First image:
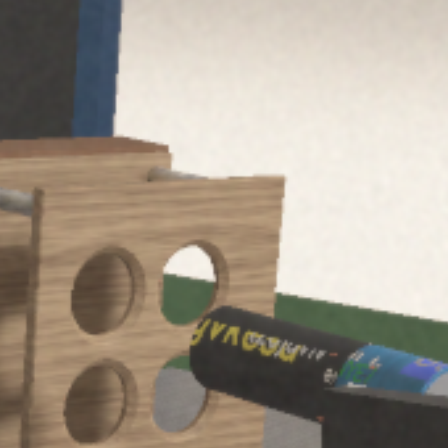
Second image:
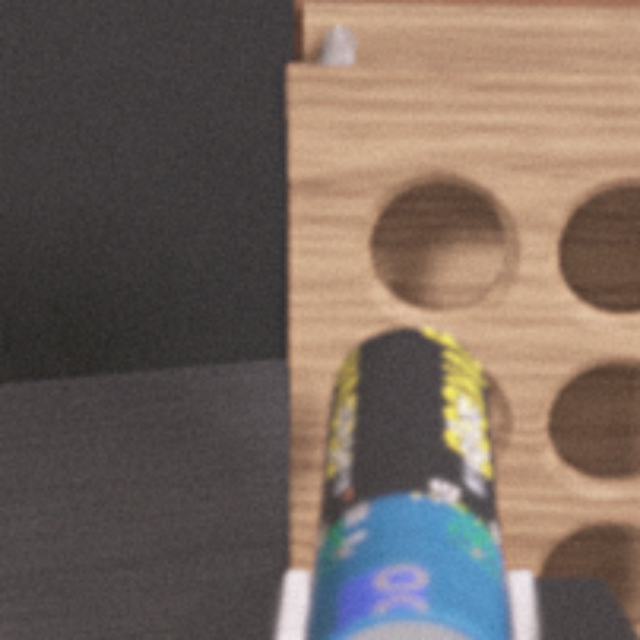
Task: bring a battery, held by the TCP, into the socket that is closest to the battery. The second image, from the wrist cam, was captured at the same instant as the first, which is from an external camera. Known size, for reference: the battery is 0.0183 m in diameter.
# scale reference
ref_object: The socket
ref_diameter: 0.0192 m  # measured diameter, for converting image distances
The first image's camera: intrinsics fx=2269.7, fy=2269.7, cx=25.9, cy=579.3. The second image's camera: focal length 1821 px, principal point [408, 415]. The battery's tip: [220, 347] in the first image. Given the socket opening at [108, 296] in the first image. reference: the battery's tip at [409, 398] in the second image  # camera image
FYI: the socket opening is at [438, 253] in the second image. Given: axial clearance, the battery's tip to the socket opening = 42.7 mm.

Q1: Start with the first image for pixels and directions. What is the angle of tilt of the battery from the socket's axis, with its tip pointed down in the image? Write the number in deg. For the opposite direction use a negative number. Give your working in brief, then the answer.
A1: Tip at [220, 347]
30 mm back along its center line: [318, 376]
If it were straight, that would be at [318, 376]
The difference has a component of 0.0 px up in the image
At about 4.94 px/mm, that's 0.0 / 4.94 = 0.0 mm
Its back end leans asin(0.0 / 30) = 0° that way
Final answer: 0

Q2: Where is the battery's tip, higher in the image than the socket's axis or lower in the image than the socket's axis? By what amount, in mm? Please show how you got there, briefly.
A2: Tip at [220, 347], socket at [108, 296]
Gap along the axis ≈ 42.7 mm
Pushed straight in, it lands at [93, 311]
Its miss has a component of 18.3 px down in the image
Scale that way ≈ 4.42 px/mm
Offset = 18.3 / 4.42 = 4.1 mm
Final answer: lower, 4.1 mm

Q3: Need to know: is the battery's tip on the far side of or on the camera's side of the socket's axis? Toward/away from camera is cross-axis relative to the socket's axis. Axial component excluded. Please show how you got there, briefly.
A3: The first image: tip at [220, 347], socket at [108, 296]
The second image: tip at [409, 398], socket at [438, 253]
Let g be the gap along the axis, d the offset away from the first image's camera, and s the offset downward in the first image
s ≈ 4.1 mm
In the first image it looks 26.1 mm out along the axis: 0.66 g + 0.75 d = 26.1
In the second image it looks -4.1 mm across the axis (right is positive): 0.94 d - 0.34 s = -4.1
Solving: g = 42.8 mm, d = -2.9 mm
Final answer: camera's side
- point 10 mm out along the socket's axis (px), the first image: [136, 303]
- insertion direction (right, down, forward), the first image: [-0.61, -0.27, 0.75]
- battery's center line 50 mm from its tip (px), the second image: [408, 615]
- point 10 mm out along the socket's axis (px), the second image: [439, 278]
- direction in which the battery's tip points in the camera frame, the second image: [0.00, -0.41, 0.91]
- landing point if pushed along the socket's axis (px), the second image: [409, 274]
